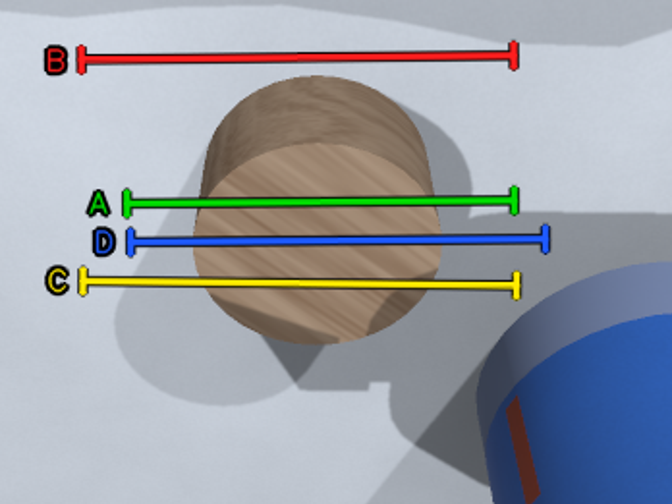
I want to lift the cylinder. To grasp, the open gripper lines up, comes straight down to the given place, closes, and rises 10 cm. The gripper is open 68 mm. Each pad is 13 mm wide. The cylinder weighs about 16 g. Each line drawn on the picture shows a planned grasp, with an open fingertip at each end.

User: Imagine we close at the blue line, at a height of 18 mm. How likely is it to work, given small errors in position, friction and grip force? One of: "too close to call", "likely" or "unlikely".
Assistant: likely
